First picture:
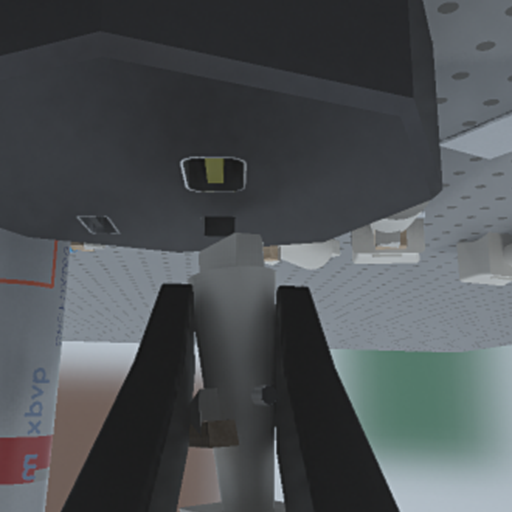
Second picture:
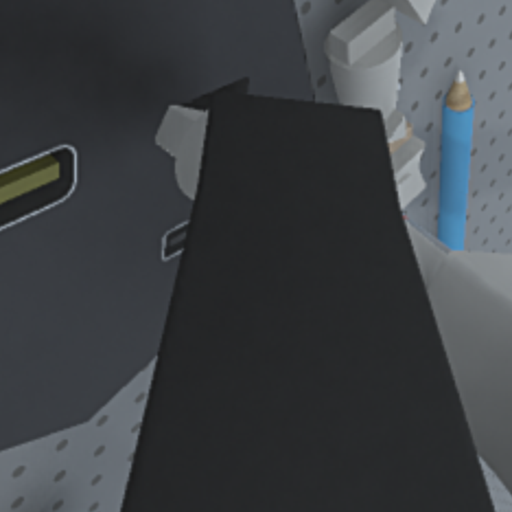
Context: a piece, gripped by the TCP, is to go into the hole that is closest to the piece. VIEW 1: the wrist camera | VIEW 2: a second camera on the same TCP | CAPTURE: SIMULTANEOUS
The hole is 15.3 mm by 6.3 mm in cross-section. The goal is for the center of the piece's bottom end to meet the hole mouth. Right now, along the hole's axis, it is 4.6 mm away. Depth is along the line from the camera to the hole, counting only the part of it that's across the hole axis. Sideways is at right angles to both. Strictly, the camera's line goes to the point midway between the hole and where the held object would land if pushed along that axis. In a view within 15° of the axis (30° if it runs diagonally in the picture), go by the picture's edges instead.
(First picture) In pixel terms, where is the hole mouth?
[218, 227]
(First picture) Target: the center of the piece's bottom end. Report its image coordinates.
[228, 243]
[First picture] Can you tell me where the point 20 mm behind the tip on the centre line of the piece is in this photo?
[237, 356]
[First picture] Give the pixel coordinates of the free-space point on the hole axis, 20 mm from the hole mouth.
[216, 332]
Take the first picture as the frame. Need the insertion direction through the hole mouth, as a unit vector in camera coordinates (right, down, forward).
[0.03, -0.97, 0.25]
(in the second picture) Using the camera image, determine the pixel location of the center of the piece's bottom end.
[198, 129]
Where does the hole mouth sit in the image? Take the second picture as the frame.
[208, 109]
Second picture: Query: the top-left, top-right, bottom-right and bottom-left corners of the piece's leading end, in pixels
[170, 104], [238, 119], [223, 152], [153, 140]
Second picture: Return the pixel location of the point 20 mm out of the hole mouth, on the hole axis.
[307, 185]
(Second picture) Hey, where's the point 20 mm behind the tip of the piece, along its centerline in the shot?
[300, 203]
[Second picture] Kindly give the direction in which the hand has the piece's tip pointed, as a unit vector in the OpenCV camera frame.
[-0.65, -0.37, 0.66]
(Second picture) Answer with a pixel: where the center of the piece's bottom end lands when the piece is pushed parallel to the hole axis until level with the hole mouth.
[176, 112]
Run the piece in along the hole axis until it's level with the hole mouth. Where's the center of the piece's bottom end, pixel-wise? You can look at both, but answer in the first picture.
[229, 219]
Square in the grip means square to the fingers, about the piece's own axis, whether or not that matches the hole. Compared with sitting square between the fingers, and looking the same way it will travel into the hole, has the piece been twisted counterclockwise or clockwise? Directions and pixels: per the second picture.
clockwise
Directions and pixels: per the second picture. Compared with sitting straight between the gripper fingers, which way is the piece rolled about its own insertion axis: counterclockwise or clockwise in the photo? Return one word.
clockwise
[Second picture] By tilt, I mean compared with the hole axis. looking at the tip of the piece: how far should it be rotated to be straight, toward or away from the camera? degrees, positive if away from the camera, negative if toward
-5°
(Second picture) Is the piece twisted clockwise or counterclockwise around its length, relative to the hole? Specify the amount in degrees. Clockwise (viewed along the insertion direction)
30° clockwise
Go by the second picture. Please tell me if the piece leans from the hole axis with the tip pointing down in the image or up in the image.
Down
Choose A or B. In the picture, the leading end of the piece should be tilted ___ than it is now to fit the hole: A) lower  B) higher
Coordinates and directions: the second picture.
B
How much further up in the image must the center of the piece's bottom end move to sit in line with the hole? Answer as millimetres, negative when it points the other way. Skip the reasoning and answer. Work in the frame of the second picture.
3
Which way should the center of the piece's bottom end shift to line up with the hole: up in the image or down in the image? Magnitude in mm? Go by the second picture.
3 mm up
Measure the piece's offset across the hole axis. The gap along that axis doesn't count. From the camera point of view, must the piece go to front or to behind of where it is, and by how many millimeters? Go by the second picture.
To behind, 5 mm
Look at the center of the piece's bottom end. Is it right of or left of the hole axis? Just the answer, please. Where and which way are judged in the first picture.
Right
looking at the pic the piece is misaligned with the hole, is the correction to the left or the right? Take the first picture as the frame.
to the left
